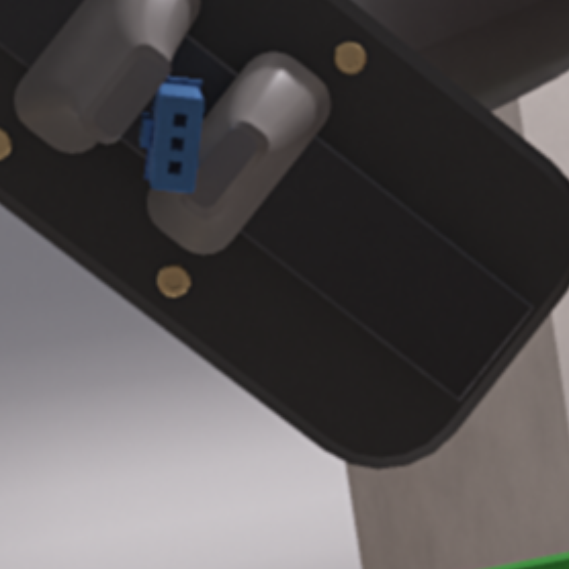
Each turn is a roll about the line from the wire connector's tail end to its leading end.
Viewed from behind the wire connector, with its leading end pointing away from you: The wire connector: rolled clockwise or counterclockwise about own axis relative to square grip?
clockwise
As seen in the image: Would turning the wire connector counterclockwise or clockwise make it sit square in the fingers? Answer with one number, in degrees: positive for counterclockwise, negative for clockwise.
-32
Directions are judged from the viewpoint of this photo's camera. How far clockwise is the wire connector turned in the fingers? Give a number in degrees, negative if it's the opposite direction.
-32
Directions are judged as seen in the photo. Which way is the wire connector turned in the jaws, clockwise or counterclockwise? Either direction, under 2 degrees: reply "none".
counterclockwise
